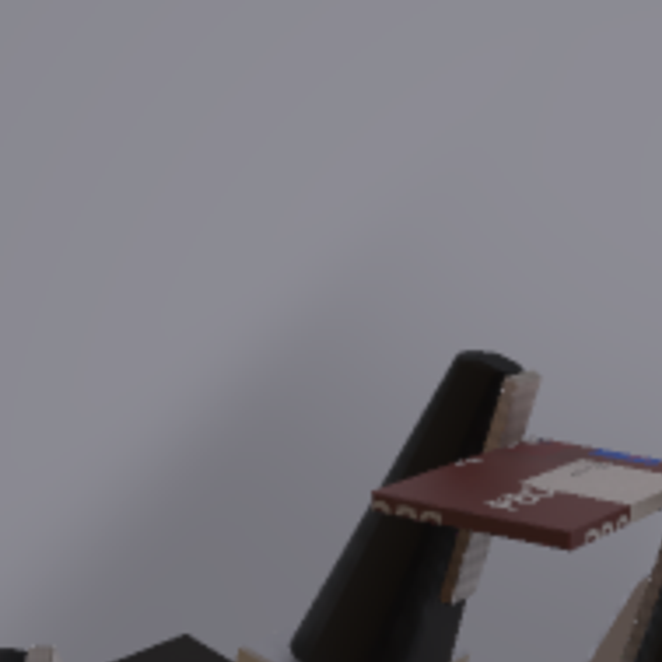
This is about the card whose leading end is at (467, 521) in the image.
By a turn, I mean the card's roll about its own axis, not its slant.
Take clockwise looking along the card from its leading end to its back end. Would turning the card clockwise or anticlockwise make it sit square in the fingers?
clockwise

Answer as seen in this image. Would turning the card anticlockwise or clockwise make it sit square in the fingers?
clockwise

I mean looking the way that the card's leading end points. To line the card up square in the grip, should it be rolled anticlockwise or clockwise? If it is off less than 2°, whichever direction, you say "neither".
anticlockwise

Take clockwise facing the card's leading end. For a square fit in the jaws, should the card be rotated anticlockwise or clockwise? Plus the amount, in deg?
clockwise, 17°

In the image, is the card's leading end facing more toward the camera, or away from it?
toward
